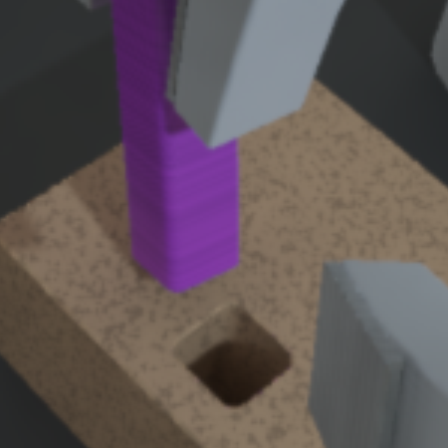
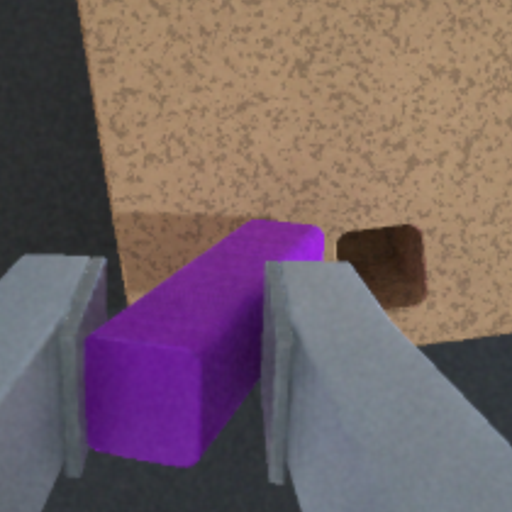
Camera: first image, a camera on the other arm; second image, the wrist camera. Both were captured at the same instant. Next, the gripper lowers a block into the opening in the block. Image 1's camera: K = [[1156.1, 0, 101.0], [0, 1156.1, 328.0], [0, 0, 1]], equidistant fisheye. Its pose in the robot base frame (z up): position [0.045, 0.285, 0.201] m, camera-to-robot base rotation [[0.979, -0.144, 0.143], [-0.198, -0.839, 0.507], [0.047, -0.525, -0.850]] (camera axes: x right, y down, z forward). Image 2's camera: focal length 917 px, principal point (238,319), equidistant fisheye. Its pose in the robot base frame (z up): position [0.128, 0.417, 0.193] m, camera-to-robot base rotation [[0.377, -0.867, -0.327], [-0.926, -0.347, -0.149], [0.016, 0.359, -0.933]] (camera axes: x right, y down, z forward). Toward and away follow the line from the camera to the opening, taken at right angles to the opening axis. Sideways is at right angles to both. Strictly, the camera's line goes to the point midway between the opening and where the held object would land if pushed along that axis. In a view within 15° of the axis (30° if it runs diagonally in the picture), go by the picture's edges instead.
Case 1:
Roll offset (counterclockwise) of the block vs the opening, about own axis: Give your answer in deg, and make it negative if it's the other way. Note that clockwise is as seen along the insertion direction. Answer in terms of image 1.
-9

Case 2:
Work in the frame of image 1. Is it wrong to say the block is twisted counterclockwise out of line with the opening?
Yes

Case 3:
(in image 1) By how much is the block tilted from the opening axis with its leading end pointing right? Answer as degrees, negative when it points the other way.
11

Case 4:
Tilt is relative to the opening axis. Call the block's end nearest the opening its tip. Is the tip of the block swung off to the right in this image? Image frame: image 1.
Yes.

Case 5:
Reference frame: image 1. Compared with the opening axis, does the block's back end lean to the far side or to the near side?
Far side

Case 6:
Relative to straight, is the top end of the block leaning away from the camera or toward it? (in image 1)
It leans 14 degrees away from the camera.

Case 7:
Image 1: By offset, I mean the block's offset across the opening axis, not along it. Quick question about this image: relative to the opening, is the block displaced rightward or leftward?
It's displaced leftward.

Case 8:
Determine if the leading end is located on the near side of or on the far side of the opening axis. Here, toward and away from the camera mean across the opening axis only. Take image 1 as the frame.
Far side

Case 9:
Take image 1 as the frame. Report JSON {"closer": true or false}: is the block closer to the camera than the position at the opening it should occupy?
{"closer": false}
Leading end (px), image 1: (185,258)
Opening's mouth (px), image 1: (233,353)
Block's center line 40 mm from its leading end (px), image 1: (175,48)
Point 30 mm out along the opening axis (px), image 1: (263,246)
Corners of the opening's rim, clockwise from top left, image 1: (167,348), (234,298), (299,359), (232,412)
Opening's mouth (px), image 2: (381,270)
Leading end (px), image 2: (282,261)
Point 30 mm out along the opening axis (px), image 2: (414,333)
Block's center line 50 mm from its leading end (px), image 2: (182,360)
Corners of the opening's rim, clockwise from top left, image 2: (334,233), (421,223), (426,305), (342,315)
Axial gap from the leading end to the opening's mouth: 3 mm
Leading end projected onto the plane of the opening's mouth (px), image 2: (281,256)
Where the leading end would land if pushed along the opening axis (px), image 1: (183,270)
